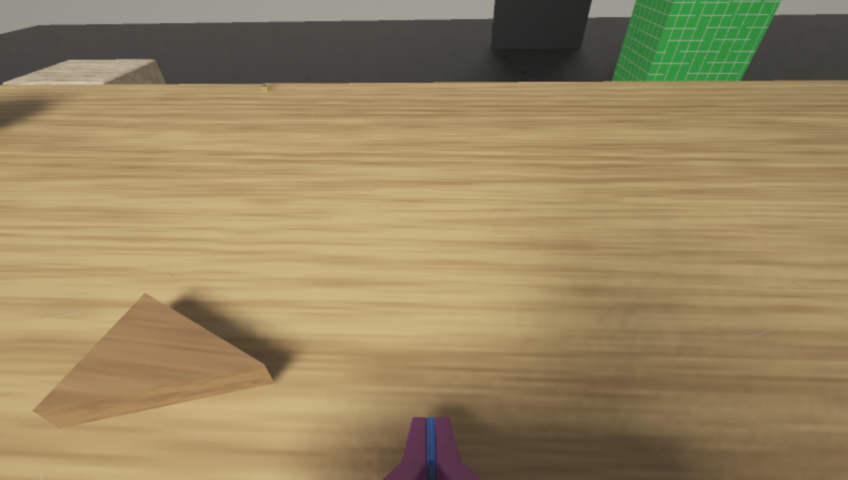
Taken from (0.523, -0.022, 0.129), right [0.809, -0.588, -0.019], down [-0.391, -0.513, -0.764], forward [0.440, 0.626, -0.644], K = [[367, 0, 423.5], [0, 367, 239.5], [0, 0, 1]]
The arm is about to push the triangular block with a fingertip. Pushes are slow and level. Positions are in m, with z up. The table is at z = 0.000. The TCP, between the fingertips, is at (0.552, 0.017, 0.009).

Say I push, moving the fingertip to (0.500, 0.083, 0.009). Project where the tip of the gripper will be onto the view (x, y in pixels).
(207, 370)

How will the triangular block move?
It slides, and turns counterclockwise by about 15° (seen from above).

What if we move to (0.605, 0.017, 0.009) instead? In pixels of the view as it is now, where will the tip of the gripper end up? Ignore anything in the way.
(544, 345)
